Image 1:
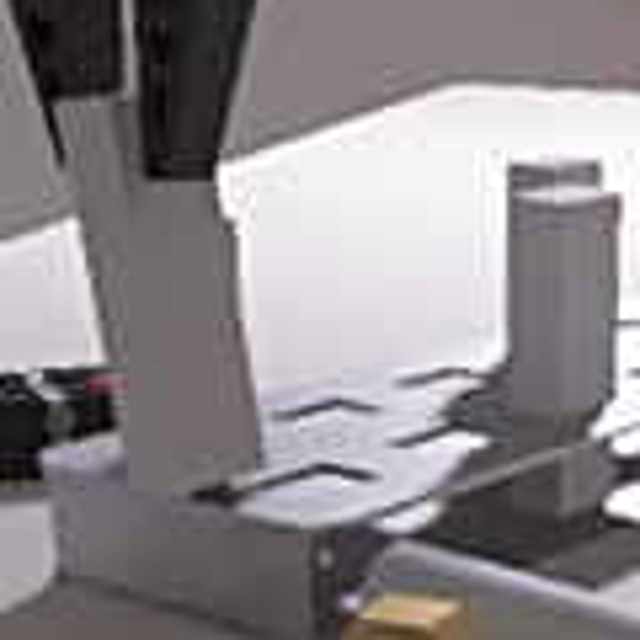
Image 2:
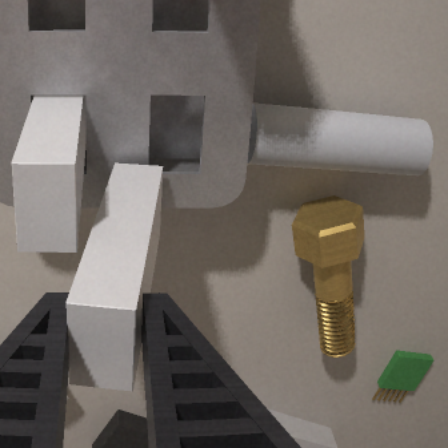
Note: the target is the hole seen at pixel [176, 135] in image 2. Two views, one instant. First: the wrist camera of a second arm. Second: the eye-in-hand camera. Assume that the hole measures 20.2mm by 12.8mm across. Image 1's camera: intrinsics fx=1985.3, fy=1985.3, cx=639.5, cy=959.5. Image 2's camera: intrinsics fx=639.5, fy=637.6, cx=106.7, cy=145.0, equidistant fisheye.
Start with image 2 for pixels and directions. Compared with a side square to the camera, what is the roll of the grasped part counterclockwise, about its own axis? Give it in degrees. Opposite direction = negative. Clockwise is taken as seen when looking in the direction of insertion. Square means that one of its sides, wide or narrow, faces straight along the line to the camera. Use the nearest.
11
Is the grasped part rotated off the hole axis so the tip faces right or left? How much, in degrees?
right, 9°
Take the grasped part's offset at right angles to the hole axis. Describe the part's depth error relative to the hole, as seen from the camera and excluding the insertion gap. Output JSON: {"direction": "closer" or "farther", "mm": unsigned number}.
{"direction": "farther", "mm": 14}
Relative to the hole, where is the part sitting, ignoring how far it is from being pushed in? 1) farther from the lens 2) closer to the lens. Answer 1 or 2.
1
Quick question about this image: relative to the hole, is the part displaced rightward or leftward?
It's displaced leftward.
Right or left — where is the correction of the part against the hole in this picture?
Right
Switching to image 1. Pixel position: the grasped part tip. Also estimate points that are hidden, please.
(200, 481)
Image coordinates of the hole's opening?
(312, 482)
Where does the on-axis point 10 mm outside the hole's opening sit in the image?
(309, 419)
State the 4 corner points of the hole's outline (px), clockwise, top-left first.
(238, 488), (323, 462), (383, 475), (299, 503)
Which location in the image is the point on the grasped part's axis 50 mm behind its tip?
(137, 137)
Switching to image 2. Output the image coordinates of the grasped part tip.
(138, 199)
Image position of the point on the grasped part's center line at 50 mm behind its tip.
(106, 328)
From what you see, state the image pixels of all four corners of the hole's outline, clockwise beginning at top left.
(150, 95), (205, 95), (200, 174), (148, 174)
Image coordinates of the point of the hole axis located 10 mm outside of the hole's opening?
(180, 152)
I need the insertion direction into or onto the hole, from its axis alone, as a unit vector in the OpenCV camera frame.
[0.00, -0.39, 0.92]
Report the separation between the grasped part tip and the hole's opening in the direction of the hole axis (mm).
2 mm
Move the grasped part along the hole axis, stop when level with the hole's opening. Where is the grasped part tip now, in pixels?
(137, 195)
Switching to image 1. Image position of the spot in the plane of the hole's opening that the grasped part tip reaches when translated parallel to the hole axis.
(201, 493)
